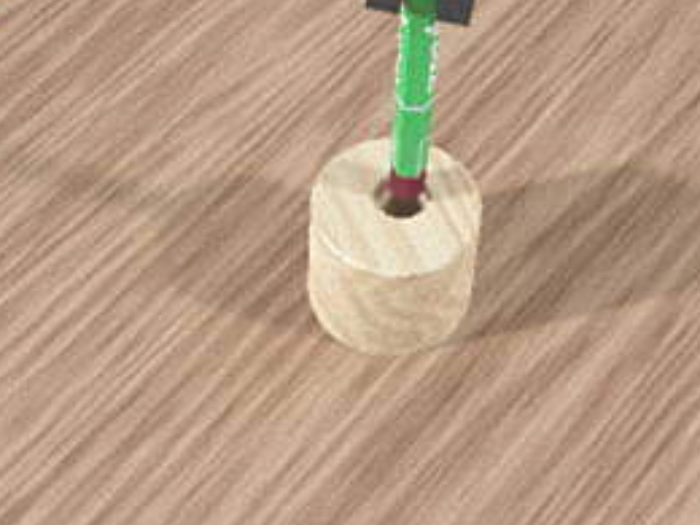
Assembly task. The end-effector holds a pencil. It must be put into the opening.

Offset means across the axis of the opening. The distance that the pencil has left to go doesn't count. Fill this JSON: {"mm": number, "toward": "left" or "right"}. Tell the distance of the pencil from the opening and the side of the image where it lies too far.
{"mm": 1.3, "toward": "right"}
